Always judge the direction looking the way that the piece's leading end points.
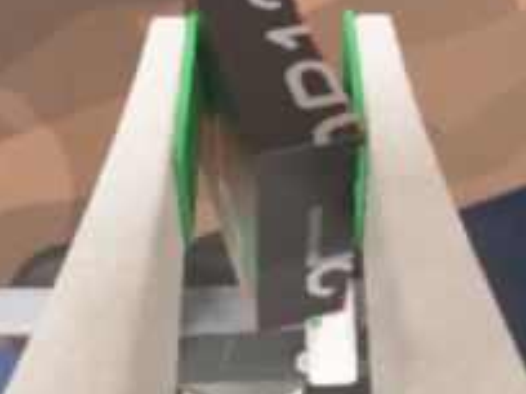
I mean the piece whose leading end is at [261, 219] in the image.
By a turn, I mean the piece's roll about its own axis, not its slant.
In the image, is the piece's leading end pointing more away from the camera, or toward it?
Away
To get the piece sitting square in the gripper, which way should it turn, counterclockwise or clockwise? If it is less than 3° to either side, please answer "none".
Clockwise
